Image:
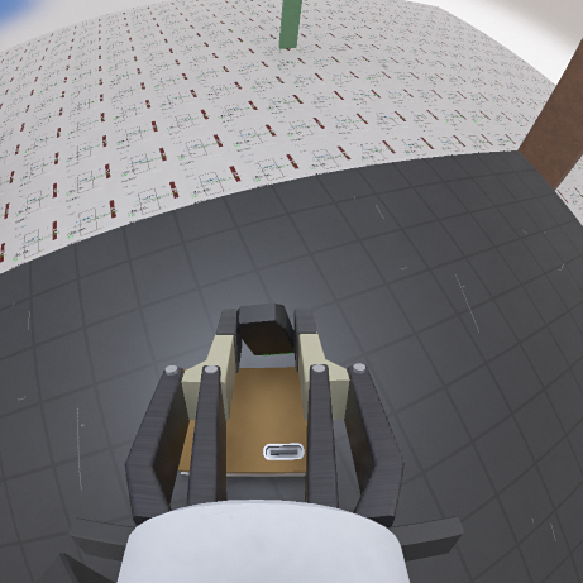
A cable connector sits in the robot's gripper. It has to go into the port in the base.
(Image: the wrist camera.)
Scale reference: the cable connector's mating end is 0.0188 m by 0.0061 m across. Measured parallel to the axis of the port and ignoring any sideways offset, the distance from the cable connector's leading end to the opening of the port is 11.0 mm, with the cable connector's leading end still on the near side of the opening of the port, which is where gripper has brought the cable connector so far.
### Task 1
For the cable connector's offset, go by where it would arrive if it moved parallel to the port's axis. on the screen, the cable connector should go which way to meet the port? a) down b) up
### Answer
a
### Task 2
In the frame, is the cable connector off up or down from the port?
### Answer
up
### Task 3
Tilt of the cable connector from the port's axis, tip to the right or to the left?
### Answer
right
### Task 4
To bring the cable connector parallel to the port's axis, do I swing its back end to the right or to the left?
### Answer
right
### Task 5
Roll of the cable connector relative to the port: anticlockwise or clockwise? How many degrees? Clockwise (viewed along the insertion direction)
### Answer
0.0 degrees
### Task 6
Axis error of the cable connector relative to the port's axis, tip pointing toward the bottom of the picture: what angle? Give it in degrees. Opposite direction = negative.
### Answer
-1.7
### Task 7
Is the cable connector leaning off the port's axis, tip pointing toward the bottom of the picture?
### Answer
no
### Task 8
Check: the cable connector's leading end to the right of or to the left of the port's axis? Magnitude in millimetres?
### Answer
3 mm left
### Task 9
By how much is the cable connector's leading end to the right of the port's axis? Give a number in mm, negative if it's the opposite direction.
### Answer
-3
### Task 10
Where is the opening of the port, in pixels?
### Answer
(283, 451)
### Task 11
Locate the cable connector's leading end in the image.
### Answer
(277, 349)
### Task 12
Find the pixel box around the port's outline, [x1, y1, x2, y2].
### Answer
[265, 444, 302, 458]
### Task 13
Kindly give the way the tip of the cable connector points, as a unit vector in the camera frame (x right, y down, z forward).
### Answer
[0.16, 0.41, 0.90]
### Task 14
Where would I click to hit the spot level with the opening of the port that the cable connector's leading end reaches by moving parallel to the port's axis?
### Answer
(278, 356)
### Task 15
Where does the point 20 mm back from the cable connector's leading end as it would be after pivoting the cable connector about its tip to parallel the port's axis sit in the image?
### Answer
(275, 334)
